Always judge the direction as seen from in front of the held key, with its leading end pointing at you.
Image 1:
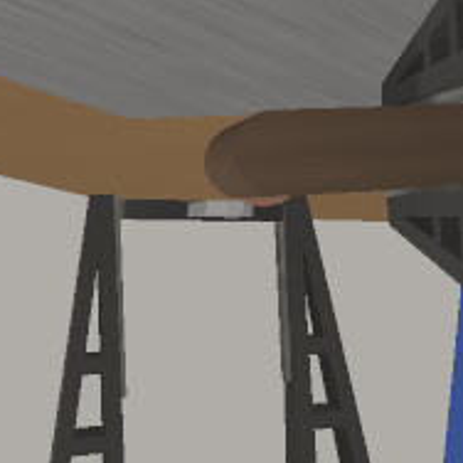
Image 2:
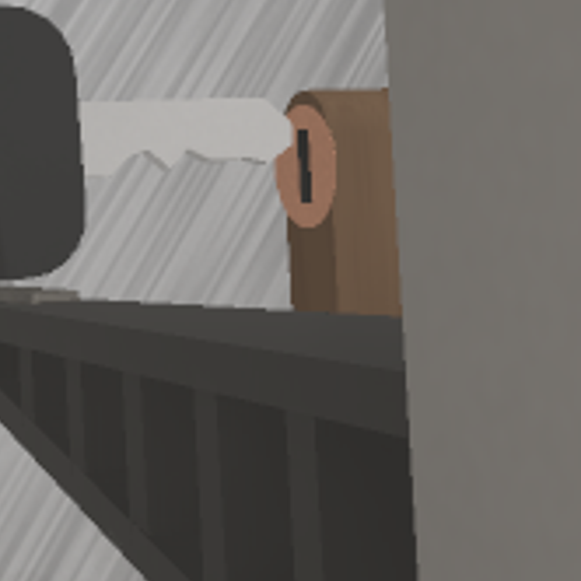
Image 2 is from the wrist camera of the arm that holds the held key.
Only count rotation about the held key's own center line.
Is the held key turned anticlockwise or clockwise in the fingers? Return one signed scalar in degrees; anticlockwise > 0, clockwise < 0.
-4
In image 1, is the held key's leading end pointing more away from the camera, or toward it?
toward
